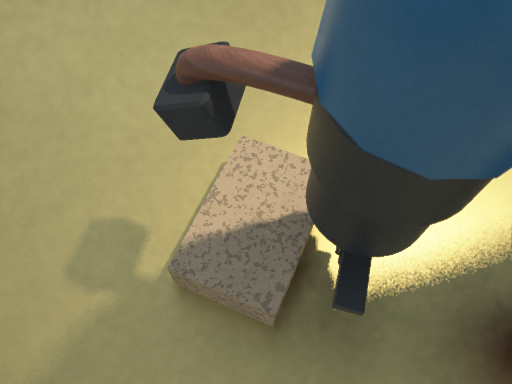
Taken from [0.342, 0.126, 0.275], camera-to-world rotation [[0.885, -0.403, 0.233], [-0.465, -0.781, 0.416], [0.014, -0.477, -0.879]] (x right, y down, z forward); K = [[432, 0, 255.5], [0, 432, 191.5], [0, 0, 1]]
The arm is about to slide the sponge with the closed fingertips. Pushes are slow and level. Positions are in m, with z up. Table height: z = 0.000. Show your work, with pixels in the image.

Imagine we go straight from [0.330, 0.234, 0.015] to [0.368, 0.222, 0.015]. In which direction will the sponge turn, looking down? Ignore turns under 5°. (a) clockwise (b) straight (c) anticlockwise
Center of mass: [256, 225]
Path: [151, 262] to [215, 251]
Looking along the push, its line passes 0.013 m right of the center of mass.
Pushing on the right turns it counterclockwise.
Answer: c
